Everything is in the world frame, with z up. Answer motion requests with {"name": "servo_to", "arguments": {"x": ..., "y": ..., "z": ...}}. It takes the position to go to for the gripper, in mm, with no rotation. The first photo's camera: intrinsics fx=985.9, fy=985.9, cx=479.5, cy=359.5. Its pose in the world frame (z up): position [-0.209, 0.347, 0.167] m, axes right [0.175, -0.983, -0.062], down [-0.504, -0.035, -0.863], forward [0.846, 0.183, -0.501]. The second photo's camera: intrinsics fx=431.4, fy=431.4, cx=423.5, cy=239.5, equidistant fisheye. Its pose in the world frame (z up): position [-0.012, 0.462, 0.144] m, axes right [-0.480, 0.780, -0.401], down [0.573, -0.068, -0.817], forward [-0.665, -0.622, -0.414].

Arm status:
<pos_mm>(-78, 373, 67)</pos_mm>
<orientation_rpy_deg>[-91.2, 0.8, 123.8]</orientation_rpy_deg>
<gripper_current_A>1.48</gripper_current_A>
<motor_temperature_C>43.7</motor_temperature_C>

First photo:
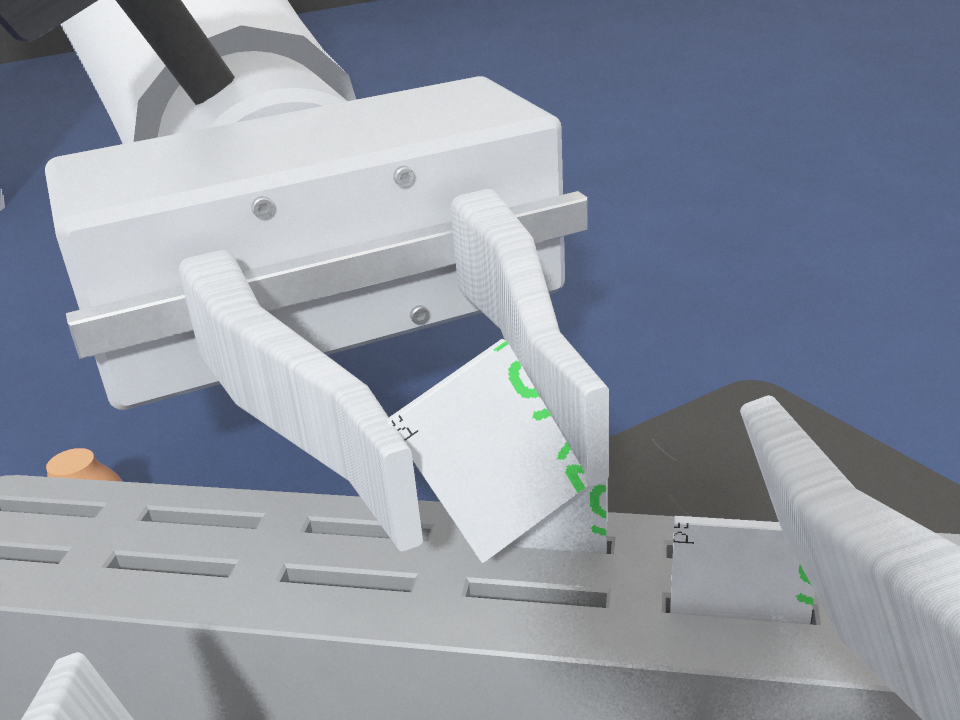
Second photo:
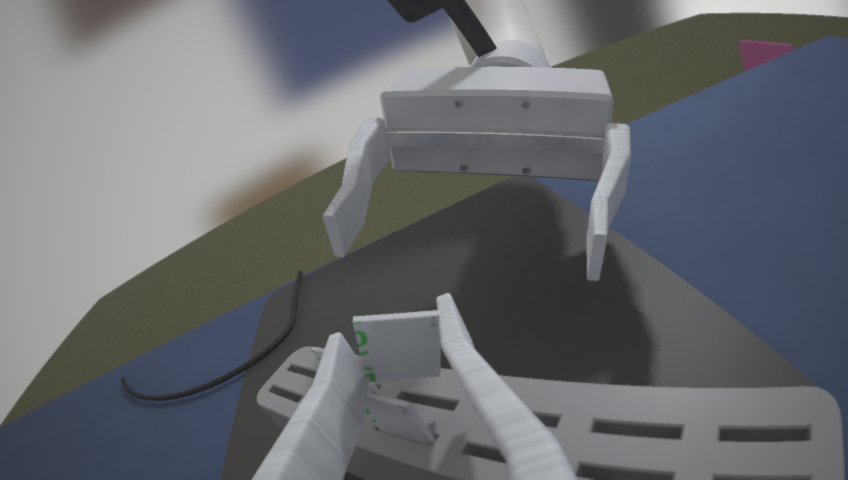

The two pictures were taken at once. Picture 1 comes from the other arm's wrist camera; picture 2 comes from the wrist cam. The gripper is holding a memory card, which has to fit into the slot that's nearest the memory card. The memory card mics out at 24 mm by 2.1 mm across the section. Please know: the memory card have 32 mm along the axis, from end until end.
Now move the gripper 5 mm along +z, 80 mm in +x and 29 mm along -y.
{"name": "servo_to", "arguments": {"x": 2, "y": 344, "z": 72}}

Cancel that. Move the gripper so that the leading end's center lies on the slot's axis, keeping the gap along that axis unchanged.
{"name": "servo_to", "arguments": {"x": -80, "y": 373, "z": 67}}
